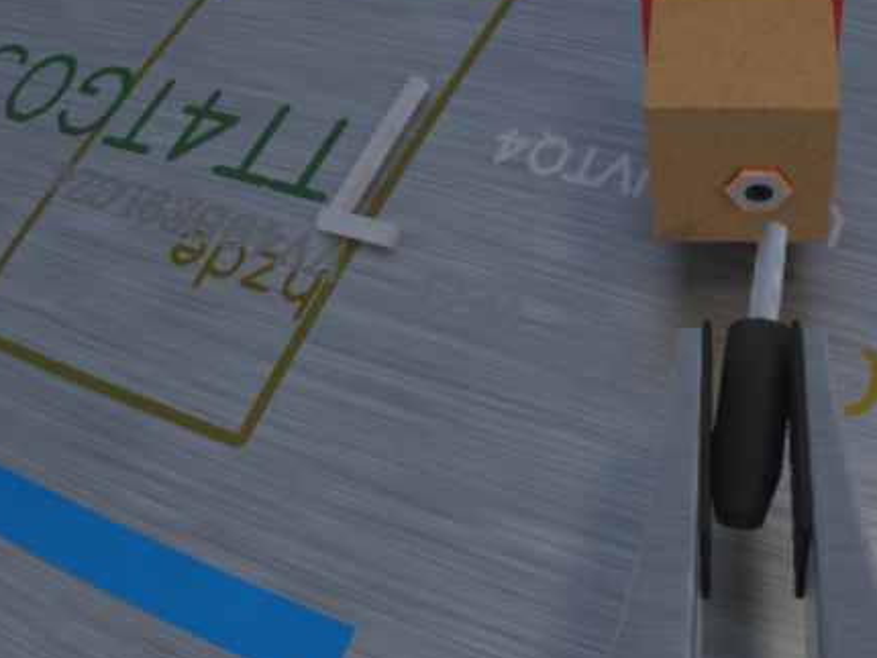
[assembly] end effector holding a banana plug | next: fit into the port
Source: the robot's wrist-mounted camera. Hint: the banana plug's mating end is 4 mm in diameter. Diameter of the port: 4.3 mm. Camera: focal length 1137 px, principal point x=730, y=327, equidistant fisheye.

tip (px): x=774, y=227
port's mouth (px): x=758, y=193
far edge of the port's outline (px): x=759, y=202
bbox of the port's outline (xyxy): [744, 184, 773, 202]
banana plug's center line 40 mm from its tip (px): x=743, y=487
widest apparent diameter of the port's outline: 29 px
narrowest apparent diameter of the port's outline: 18 px
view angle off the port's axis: 51.0°
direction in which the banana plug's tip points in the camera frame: [0.11, -0.85, 0.51]
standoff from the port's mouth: 9 mm
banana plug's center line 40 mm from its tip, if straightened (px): x=778, y=485
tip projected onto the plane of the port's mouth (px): x=773, y=180
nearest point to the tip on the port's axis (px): x=759, y=239
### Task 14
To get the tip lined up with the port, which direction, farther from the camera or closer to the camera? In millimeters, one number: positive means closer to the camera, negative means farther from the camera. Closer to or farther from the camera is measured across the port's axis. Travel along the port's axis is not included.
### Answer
-3
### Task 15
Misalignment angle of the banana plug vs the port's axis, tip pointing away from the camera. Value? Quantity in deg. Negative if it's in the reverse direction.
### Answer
-1.3
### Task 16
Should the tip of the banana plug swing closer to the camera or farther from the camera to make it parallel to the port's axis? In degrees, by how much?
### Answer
farther, 1.3°
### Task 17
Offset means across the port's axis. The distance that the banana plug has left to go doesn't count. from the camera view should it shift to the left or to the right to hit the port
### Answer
to the left
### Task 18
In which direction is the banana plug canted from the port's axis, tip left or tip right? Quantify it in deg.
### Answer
right, 6.3°
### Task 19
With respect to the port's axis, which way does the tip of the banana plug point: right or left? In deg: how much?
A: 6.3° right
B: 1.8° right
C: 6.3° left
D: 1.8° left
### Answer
A
